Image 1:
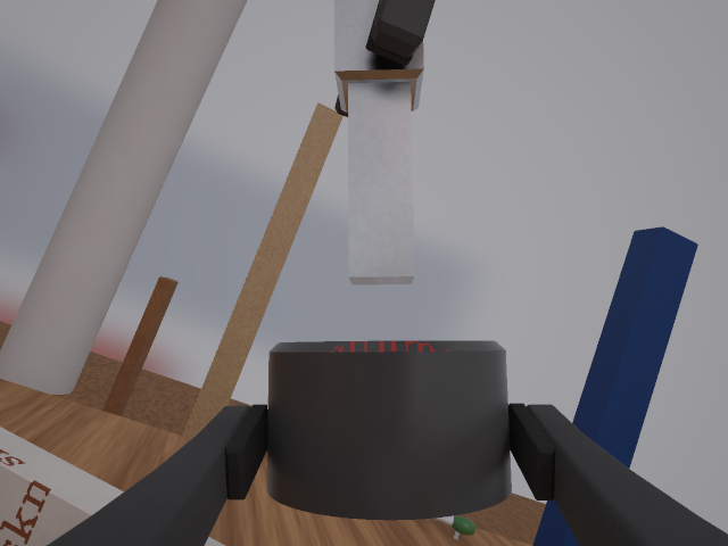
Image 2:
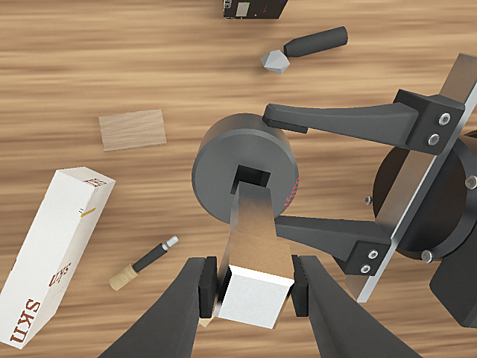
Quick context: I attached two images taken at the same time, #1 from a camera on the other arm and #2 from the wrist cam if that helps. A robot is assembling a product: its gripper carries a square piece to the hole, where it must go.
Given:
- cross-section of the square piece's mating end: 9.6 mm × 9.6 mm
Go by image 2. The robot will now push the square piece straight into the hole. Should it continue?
No. Move the square piece 0.6 mm toward the camera. Then slide it straight in.

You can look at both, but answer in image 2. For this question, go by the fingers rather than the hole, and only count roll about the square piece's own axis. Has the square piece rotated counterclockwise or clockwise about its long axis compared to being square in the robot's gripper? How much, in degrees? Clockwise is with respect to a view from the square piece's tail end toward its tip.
Clockwise, 17°
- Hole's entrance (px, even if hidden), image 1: [386, 342]
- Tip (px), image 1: [381, 280]
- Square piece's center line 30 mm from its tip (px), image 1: [379, 96]
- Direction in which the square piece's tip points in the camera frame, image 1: [0.01, 0.99, -0.14]
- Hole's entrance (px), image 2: [250, 183]
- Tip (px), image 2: [250, 198]
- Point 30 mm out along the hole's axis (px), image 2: [251, 233]
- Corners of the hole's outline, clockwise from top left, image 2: [238, 164], [270, 172], [261, 201], [229, 193]
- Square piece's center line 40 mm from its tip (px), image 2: [252, 288]
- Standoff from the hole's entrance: 9.3 mm
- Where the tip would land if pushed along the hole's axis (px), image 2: [249, 185]
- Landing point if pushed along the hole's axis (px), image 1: [382, 342]
